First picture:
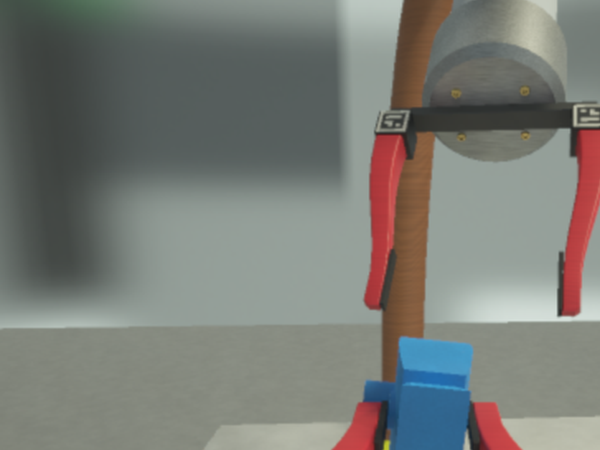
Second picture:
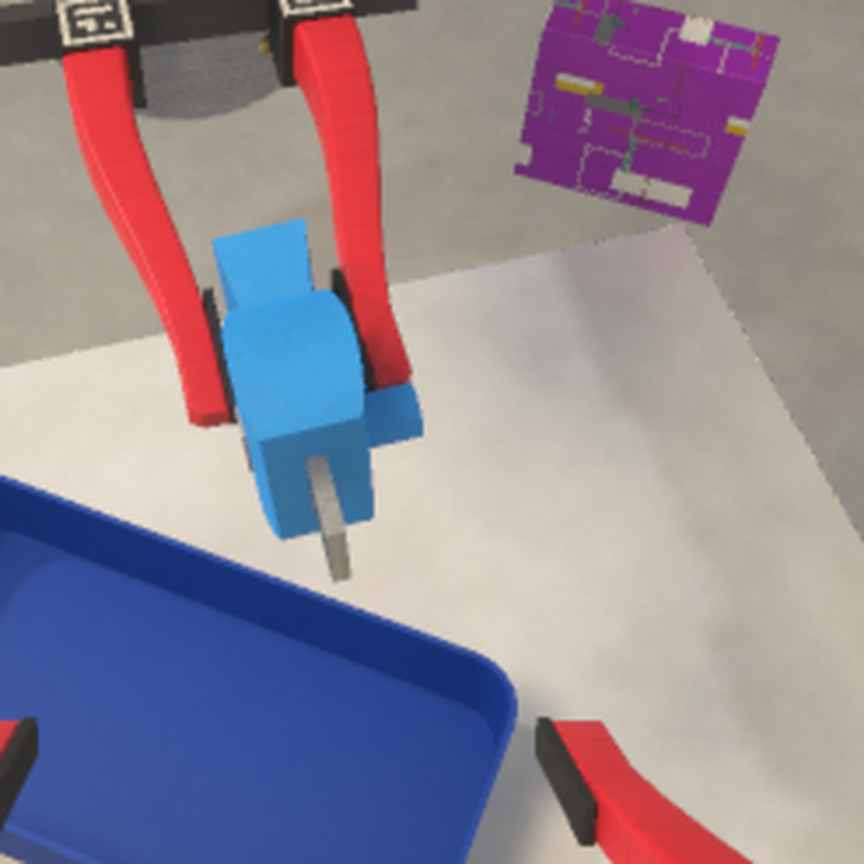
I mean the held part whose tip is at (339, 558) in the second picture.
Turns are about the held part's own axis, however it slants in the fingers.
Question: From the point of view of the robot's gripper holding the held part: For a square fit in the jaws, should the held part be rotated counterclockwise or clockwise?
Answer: Counterclockwise
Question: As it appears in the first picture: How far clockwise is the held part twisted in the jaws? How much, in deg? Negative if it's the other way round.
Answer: 5.9
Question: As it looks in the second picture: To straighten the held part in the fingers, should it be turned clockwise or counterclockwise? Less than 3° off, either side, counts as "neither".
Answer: Clockwise
